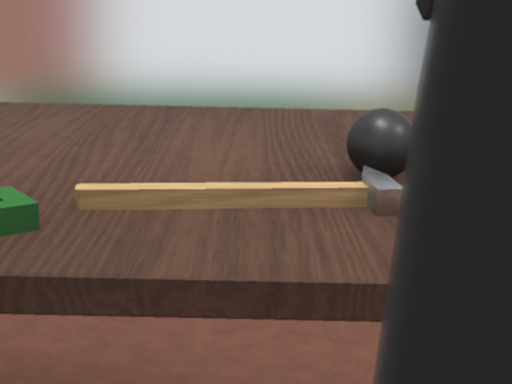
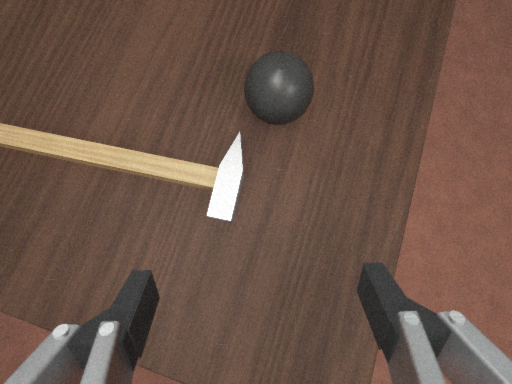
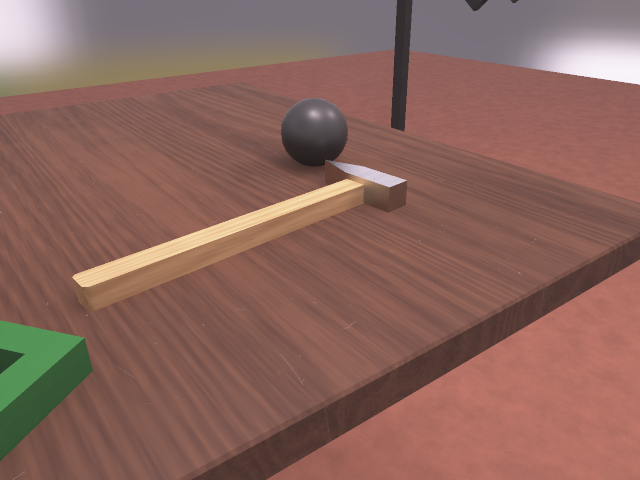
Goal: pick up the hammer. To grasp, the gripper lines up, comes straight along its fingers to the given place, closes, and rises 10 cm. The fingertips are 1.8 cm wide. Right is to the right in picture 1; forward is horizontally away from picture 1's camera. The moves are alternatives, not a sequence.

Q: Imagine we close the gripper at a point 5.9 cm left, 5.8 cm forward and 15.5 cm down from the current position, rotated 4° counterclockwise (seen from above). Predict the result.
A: It's held firmly, and lifts cleanly.

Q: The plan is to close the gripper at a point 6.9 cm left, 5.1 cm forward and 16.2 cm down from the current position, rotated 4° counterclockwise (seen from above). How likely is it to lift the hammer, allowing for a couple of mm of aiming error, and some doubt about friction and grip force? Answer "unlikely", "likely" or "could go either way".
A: likely

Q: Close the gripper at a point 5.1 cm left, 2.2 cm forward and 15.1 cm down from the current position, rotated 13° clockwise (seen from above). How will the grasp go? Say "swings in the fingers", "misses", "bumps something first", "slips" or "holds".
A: misses

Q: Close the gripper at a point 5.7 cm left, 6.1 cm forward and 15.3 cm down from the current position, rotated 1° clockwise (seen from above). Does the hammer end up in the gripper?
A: Yes

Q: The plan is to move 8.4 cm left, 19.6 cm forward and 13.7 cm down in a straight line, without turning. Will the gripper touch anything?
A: Yes

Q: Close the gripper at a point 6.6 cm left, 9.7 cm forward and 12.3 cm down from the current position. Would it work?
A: No.

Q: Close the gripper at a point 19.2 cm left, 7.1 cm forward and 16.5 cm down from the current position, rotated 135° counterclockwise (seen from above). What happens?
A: A finger hits the hammer on the way in.

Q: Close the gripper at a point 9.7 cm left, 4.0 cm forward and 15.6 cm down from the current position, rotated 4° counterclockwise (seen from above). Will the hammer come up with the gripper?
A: No.

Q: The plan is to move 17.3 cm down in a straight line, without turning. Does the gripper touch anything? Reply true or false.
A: true

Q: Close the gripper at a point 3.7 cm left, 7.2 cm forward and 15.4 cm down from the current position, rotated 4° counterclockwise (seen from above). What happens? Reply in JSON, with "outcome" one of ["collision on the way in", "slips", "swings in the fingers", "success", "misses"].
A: {"outcome": "success"}

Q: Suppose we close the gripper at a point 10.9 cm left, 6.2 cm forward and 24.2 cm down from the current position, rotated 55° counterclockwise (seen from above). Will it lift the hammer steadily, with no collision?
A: No.
